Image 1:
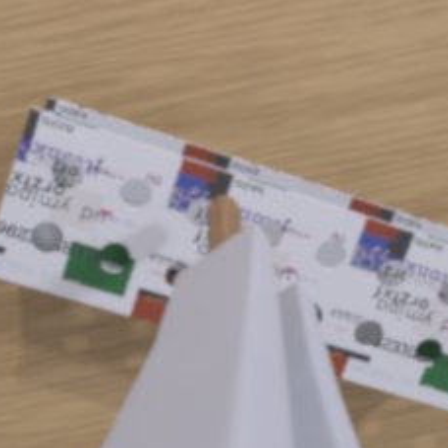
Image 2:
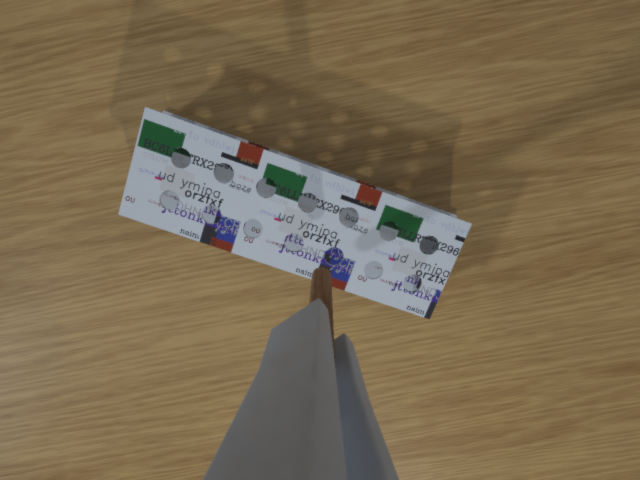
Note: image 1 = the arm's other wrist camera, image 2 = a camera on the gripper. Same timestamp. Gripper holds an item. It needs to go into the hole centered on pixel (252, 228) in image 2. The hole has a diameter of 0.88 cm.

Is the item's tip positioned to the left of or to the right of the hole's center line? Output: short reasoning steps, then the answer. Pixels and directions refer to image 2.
Tip at (321, 275), hole at (252, 228)
Gap along the axis ≈ 12.6 mm
Pushed straight in, it lands at (321, 267)
Its miss has a component of 67.9 px to the right
Scale that way ≈ 2.23 px/mm
Offset = 67.9 / 2.23 = 30.4 mm
So: right

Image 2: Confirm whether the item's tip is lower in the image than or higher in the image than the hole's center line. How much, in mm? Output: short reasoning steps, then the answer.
Tip at (321, 275), hole at (252, 228)
Gap along the axis ≈ 12.6 mm
Pushed straight in, it lands at (321, 267)
Its miss has a component of 38.5 px toward the bottom of the picture
Scale that way ≈ 2.16 px/mm
Offset = 38.5 / 2.16 = 17.8 mm
So: 17.8 mm lower

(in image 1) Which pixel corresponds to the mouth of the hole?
(330, 255)

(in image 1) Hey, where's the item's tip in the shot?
(223, 210)

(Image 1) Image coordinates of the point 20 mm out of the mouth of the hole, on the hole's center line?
(344, 283)

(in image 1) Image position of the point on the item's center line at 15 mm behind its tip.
(225, 228)

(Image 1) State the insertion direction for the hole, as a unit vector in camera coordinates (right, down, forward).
[-0.07, -0.18, 0.98]

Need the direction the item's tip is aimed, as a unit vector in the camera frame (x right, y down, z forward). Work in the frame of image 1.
[-0.08, -0.17, 0.98]

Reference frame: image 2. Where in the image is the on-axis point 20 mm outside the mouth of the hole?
(245, 238)

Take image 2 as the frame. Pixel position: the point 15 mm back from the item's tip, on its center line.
(321, 288)

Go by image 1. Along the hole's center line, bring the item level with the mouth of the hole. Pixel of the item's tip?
(222, 196)

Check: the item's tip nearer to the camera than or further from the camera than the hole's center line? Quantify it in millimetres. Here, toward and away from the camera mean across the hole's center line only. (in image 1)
25.7 mm nearer

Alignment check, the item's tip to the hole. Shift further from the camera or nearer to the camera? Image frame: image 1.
further

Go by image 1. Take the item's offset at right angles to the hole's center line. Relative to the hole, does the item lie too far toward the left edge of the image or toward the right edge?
It lies too far toward the left edge.

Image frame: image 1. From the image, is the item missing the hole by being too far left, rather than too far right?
Yes
